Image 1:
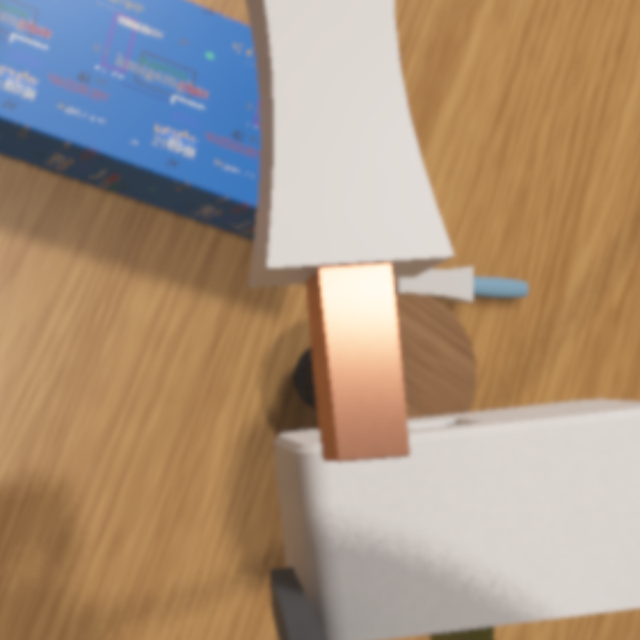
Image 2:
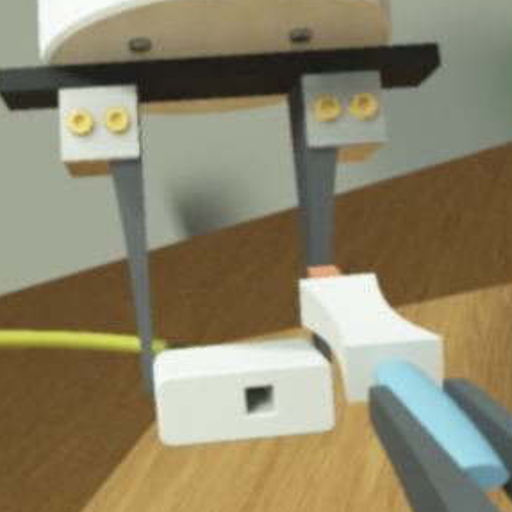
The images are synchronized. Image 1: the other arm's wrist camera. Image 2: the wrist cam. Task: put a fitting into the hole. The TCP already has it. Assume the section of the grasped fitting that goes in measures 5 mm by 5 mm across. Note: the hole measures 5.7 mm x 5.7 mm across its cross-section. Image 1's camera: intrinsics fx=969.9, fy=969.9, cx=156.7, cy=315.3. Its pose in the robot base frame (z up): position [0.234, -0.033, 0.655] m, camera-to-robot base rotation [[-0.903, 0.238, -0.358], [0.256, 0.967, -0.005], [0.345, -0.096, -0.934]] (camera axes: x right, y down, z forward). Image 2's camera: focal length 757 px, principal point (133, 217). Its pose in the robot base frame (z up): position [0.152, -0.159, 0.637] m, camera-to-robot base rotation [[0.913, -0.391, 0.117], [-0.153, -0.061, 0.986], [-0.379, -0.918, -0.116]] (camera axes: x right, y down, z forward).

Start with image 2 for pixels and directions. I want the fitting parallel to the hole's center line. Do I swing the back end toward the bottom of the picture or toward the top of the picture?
up
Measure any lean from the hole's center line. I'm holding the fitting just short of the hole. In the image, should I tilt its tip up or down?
Down
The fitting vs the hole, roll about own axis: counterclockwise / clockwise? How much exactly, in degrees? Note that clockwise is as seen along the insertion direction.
0°
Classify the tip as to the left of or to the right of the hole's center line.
right
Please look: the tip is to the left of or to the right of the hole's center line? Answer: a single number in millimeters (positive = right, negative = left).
11
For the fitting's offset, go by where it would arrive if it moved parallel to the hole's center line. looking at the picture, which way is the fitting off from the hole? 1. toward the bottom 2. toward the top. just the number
2
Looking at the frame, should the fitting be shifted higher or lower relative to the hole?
Lower
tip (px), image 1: (365, 459)
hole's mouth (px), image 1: (437, 423)
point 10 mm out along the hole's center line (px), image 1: (425, 319)
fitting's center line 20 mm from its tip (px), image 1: (337, 185)
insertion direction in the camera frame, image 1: [0.10, 0.99, -0.04]
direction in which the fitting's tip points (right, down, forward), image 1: [0.07, 0.99, -0.13]
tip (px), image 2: (321, 278)
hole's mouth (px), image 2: (260, 400)
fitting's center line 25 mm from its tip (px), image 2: (354, 320)
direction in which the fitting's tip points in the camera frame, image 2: [0.03, -0.19, 0.98]
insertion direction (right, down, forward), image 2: [0.00, -0.10, 0.99]
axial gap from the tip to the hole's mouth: 0 mm
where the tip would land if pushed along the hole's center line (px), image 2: (320, 278)
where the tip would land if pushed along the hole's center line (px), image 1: (365, 465)
